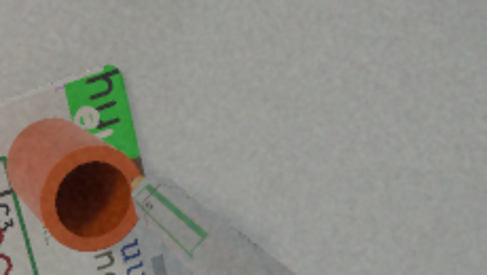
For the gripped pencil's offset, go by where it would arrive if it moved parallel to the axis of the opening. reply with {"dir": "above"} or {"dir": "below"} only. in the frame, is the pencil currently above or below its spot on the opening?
{"dir": "above"}

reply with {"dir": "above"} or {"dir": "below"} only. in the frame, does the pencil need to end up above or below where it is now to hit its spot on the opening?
{"dir": "below"}

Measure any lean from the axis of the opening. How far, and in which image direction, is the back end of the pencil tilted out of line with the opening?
4° to the left

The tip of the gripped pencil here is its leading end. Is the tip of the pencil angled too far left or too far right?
Too far right
